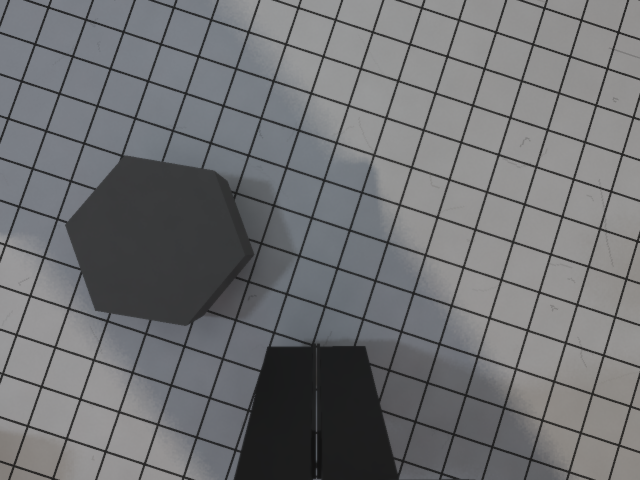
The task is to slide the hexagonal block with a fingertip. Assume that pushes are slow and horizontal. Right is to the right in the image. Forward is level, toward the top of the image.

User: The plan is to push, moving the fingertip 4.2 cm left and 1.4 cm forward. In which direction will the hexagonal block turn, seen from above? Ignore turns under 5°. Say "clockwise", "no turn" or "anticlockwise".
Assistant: clockwise

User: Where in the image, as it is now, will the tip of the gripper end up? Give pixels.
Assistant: (175, 316)

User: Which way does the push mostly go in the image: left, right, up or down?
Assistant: left

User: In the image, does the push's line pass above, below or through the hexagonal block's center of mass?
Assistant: Below it
